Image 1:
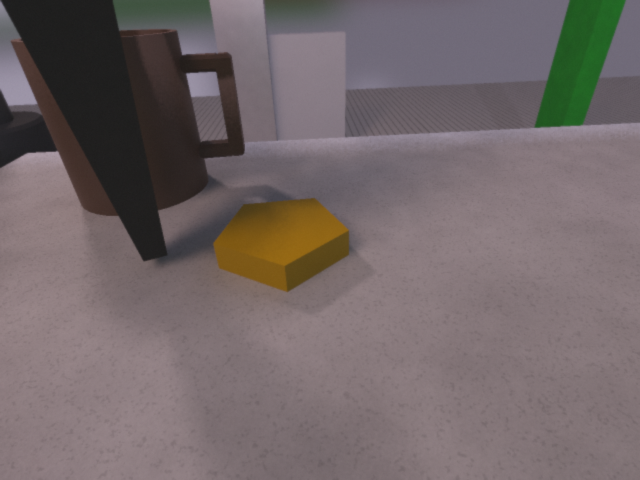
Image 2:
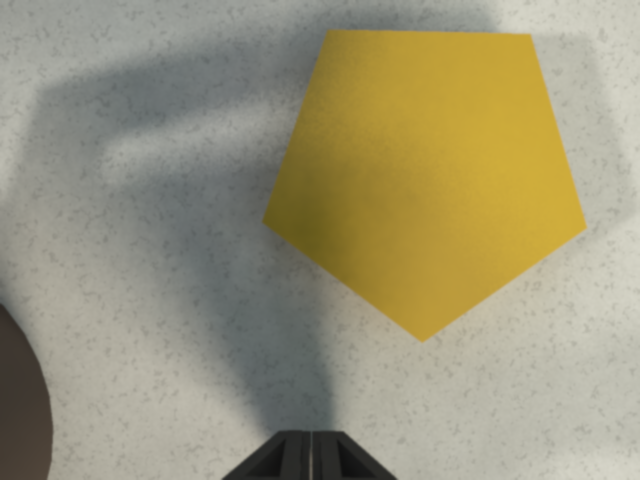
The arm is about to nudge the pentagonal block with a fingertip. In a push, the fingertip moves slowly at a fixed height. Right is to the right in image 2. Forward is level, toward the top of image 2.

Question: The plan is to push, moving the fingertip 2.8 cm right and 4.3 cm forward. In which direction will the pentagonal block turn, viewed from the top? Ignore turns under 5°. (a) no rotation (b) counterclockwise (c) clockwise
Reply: b
